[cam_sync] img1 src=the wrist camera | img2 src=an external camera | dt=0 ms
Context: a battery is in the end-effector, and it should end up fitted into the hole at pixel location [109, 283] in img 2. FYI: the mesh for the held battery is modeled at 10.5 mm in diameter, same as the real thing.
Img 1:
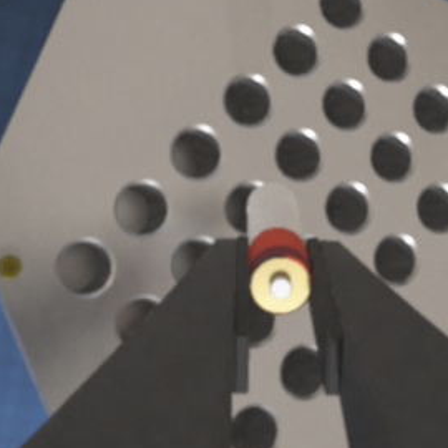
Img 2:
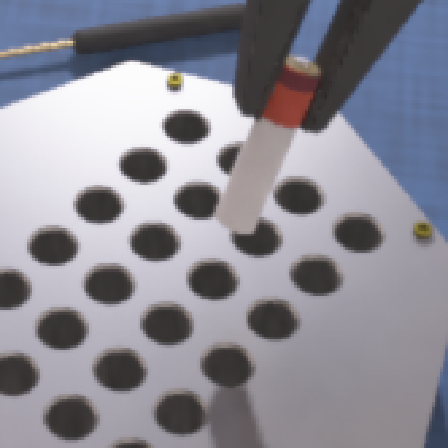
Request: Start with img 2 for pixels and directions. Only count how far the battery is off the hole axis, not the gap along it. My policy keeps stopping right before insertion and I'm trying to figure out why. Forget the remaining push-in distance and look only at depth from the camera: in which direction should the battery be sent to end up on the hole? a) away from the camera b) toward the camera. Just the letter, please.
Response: b
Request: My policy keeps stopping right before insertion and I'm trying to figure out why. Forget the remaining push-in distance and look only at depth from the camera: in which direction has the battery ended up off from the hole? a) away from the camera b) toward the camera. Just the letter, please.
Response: a
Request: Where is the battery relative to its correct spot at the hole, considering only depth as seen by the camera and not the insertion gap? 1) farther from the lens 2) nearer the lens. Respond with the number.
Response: 1
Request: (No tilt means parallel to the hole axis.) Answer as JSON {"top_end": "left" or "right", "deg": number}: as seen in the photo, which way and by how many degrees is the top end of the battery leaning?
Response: {"top_end": "right", "deg": 14}
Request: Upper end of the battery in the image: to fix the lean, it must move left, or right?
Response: left
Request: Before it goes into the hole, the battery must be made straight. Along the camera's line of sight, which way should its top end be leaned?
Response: Toward the camera
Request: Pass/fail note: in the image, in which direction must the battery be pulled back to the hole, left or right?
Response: Left
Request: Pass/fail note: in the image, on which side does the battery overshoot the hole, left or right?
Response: Right
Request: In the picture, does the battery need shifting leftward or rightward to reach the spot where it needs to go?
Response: It needs shifting leftward.
